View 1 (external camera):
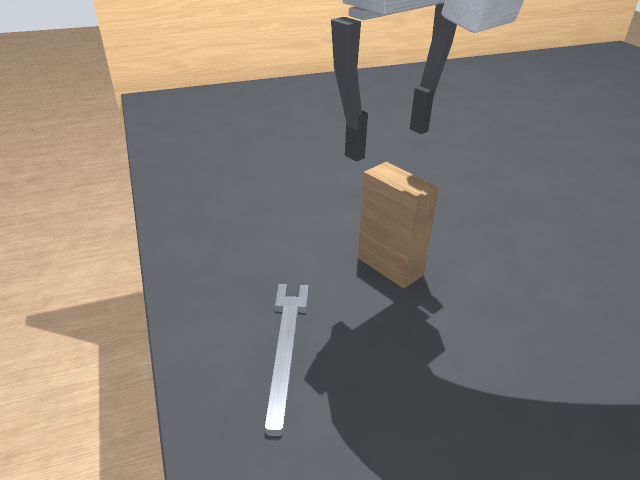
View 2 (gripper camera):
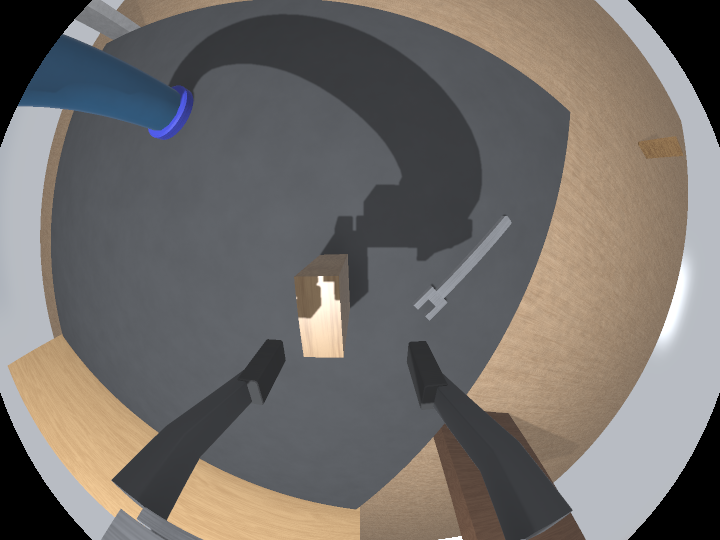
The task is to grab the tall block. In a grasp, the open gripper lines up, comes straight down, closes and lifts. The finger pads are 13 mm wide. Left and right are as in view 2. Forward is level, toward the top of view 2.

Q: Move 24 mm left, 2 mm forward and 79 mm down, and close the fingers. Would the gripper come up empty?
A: No.

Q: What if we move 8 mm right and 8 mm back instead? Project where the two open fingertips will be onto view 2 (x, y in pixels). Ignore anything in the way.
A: [299, 362] and [419, 362]

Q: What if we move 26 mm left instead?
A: [246, 347] and [363, 353]
